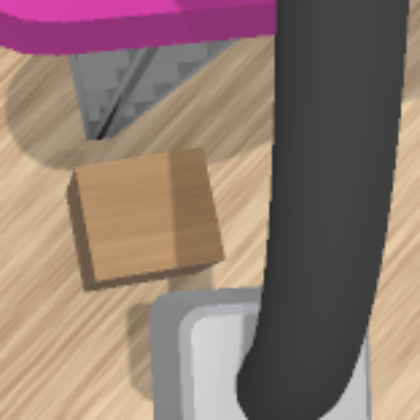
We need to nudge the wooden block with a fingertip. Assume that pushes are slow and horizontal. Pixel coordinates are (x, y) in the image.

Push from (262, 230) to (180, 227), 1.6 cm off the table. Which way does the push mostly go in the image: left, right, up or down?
left

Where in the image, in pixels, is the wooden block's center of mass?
(140, 223)

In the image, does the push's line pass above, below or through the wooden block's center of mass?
Through it

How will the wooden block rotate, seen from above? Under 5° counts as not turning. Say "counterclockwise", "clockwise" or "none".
none
